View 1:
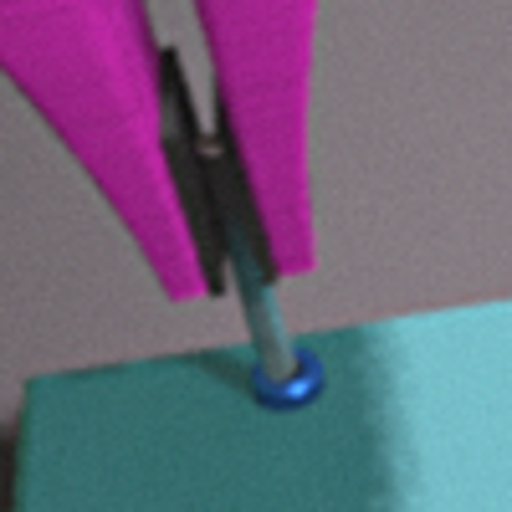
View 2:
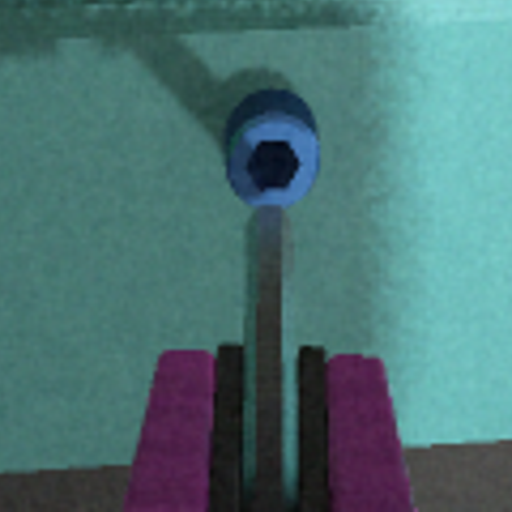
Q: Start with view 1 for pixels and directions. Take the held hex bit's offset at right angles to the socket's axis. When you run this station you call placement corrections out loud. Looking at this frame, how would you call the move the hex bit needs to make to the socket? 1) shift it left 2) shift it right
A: 2
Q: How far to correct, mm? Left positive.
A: -1 mm
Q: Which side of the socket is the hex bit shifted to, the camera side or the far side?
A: The camera side, 3 mm.
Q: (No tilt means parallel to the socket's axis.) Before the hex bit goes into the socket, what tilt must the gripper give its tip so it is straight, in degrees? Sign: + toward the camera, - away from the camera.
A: +3°
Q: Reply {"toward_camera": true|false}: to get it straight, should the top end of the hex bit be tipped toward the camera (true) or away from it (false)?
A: {"toward_camera": false}
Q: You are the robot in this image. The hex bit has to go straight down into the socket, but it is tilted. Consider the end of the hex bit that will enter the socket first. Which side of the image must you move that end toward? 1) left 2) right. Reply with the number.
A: 1
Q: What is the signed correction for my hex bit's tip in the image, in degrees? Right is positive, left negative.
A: -5°
